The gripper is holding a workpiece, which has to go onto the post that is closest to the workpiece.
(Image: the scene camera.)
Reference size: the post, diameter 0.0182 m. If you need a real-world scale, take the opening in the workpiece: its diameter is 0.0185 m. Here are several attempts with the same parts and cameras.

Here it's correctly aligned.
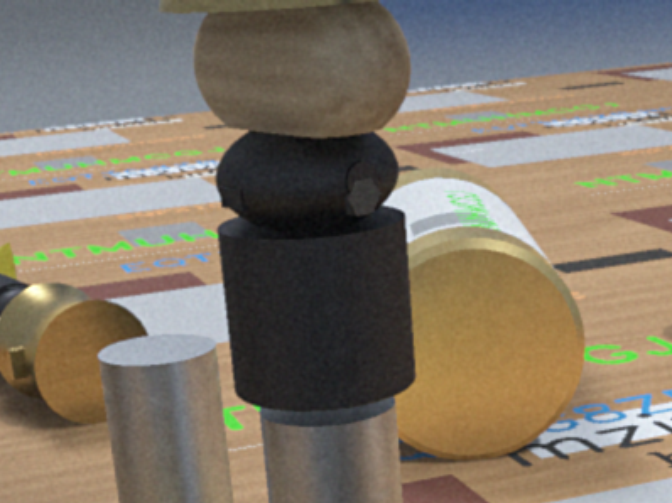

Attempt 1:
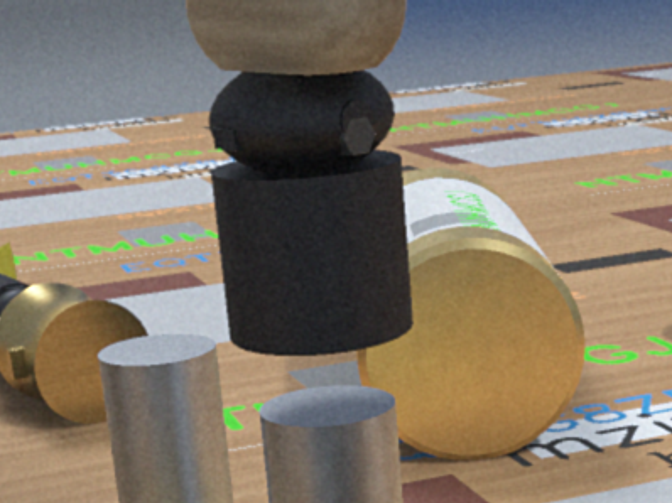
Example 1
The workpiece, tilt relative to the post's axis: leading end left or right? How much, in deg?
0°
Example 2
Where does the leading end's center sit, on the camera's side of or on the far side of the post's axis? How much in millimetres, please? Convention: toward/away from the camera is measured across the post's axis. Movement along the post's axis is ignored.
0 mm
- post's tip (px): [327, 405]
